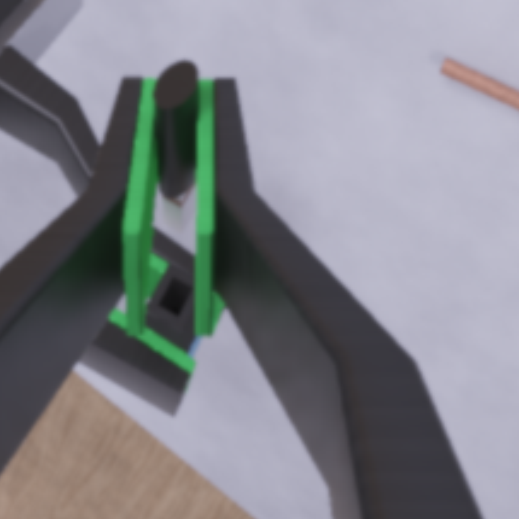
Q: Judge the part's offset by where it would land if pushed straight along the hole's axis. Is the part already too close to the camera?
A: No
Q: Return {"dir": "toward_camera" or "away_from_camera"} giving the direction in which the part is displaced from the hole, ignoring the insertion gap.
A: {"dir": "away_from_camera"}
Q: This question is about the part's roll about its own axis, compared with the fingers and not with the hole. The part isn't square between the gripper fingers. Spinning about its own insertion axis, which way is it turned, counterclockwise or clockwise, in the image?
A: clockwise
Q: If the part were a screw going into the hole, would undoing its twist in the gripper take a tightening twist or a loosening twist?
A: It would take a loosening twist of 28 degrees.
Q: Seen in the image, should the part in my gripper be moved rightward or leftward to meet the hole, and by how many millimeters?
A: Leftward, 1.3 mm
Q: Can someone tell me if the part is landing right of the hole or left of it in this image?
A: It's landing right of it.
